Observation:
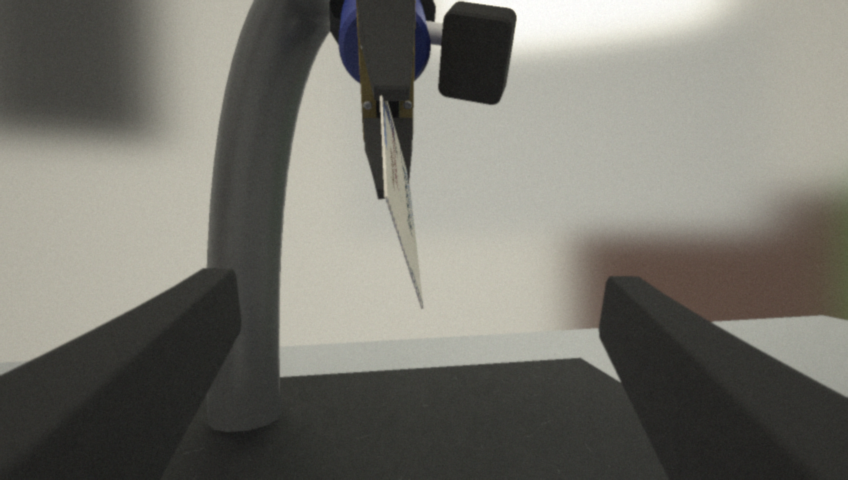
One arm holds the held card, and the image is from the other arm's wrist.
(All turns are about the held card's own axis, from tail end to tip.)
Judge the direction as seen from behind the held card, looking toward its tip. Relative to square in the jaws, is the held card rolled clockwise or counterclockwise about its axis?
clockwise
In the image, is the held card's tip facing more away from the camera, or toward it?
toward
